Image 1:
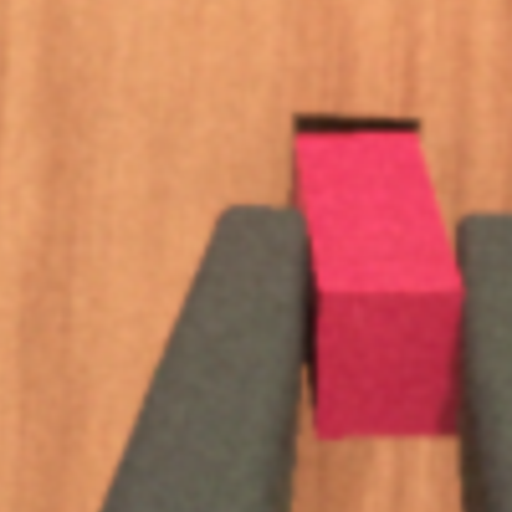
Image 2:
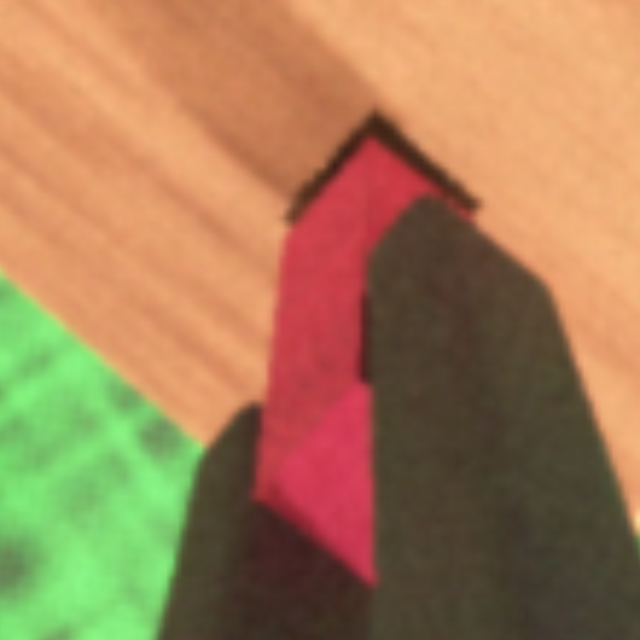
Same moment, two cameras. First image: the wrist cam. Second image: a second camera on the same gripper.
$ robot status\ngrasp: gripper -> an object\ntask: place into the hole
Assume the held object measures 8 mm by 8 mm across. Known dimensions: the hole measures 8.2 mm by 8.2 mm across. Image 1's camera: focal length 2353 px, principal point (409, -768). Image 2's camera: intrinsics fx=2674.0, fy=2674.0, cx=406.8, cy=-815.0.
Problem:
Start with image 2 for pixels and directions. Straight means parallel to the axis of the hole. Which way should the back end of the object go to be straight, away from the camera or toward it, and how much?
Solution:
Toward the camera, 5 degrees.
